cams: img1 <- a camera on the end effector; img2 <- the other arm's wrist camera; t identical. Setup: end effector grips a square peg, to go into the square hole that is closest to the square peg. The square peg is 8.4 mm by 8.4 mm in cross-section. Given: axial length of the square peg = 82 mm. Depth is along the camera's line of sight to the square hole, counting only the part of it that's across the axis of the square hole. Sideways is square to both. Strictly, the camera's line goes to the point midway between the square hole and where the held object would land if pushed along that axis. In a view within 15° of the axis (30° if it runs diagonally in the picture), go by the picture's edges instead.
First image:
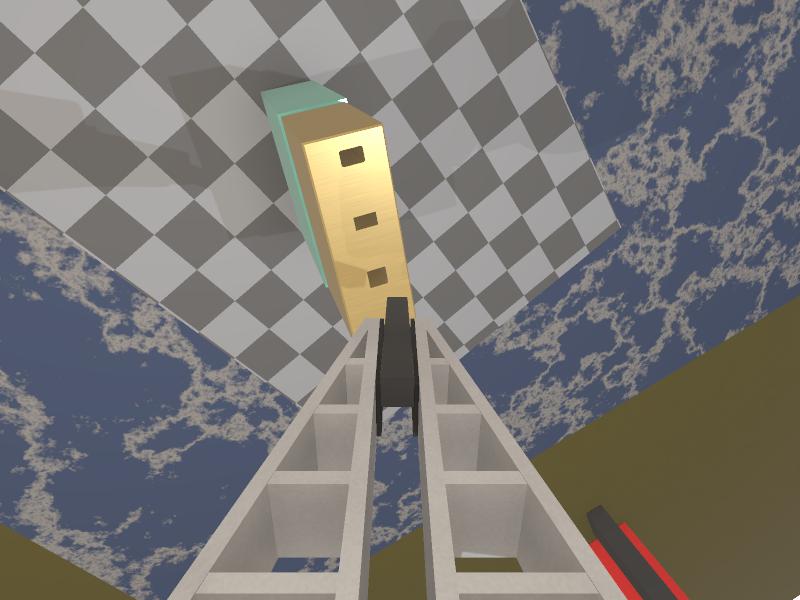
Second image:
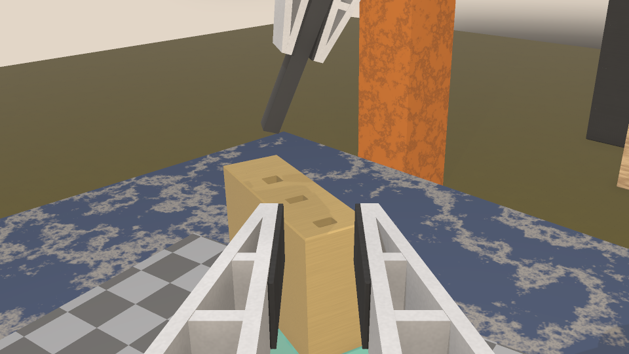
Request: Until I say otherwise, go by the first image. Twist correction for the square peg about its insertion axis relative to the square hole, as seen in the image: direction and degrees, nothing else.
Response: counterclockwise 12°

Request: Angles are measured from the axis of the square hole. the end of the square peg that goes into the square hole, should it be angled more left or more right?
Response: left

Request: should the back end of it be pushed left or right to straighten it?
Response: right

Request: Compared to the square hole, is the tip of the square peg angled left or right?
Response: Right.

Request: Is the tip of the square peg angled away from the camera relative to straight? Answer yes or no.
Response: yes
